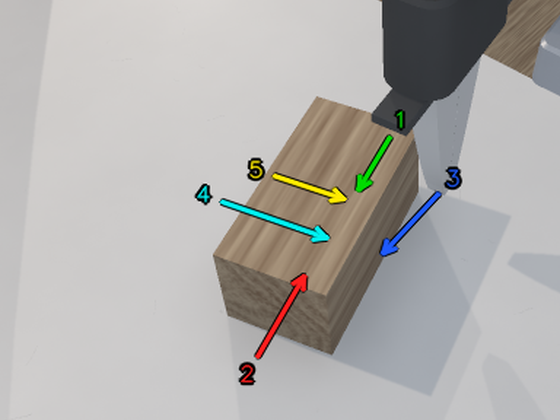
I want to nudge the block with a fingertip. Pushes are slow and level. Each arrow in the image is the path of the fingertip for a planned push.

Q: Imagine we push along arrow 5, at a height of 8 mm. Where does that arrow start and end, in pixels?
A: From [274, 176] to [343, 198]

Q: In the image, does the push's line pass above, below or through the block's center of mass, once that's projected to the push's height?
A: Above it

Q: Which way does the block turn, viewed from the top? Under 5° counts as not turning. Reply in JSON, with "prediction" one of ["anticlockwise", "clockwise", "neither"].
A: {"prediction": "clockwise"}
